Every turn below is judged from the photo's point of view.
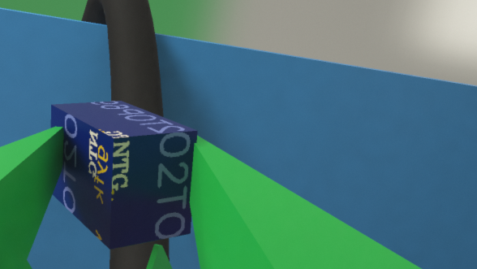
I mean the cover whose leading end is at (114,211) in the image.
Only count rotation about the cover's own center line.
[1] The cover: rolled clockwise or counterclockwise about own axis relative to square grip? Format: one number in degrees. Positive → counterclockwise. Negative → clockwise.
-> 30

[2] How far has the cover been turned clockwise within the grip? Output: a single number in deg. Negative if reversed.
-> -30

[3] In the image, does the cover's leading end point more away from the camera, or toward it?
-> Away
